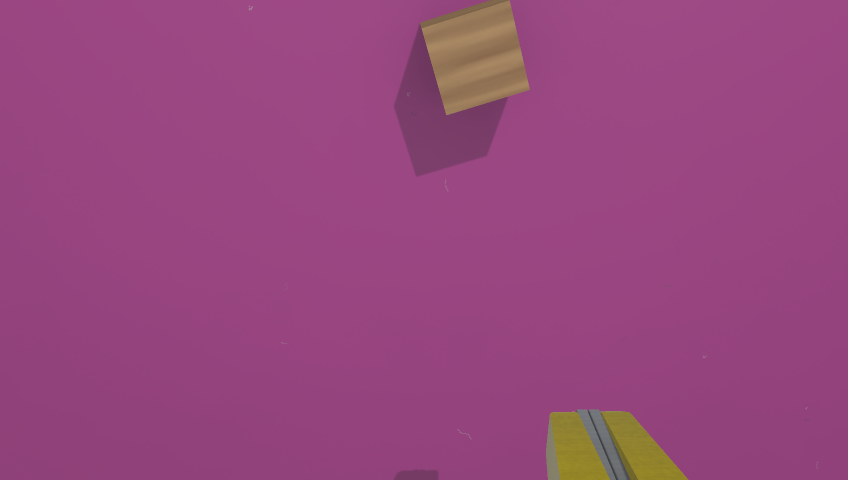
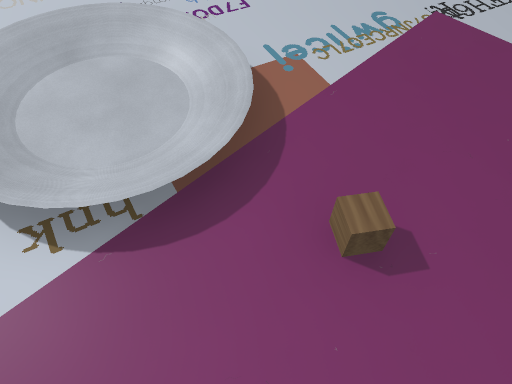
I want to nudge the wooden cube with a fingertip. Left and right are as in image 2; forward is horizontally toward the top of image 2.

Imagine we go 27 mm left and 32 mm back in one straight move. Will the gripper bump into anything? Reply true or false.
false
